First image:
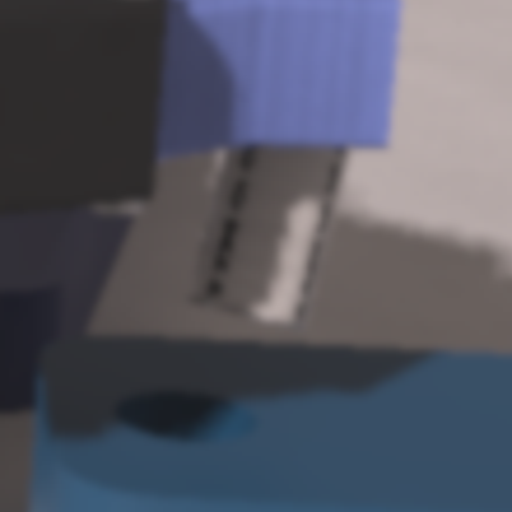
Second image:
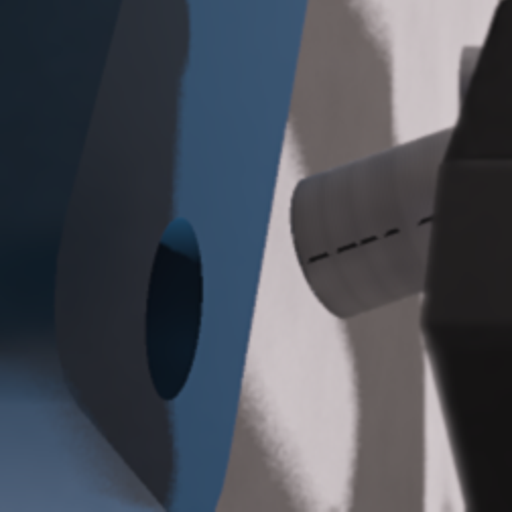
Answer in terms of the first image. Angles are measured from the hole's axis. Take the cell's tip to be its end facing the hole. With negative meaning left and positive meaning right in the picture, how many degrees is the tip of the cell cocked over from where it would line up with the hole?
-9.7°
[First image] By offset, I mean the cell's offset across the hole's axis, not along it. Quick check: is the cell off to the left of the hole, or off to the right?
It's off to the right.
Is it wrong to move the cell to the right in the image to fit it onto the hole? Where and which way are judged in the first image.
Yes
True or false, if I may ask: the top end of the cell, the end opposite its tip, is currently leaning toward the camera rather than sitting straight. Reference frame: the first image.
False
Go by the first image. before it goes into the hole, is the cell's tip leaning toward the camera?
yes
